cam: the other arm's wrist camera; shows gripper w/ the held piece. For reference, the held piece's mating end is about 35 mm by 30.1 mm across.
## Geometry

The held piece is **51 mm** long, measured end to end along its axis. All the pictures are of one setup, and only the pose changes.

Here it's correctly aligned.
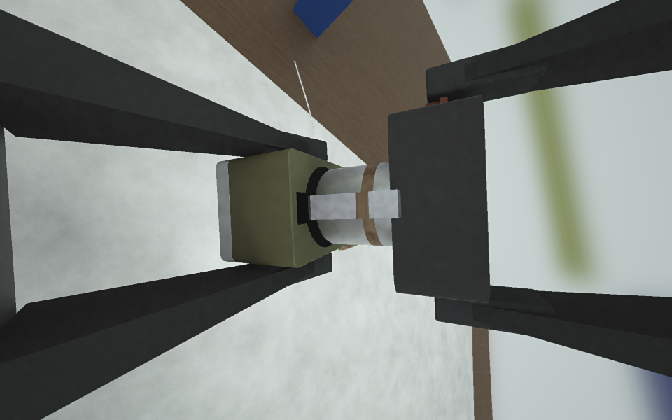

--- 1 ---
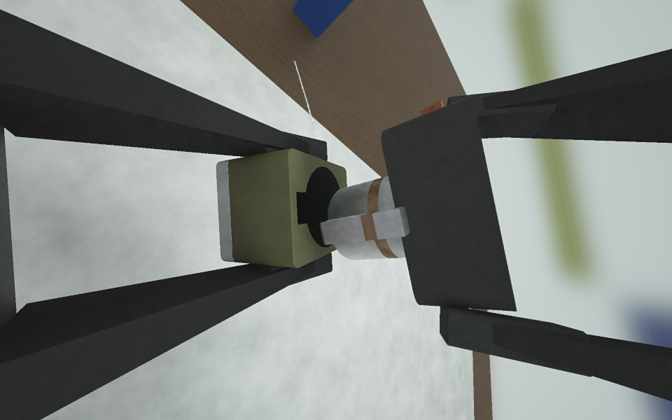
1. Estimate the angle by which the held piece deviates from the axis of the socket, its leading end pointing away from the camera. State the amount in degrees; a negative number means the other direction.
10
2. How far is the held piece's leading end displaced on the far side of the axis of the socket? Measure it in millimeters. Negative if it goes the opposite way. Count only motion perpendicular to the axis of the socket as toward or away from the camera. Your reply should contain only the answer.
5
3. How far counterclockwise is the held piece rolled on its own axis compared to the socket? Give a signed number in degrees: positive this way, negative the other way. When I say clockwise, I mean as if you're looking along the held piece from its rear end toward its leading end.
5
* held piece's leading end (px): (348, 223)
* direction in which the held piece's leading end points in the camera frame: [-0.81, 0.17, 0.56]
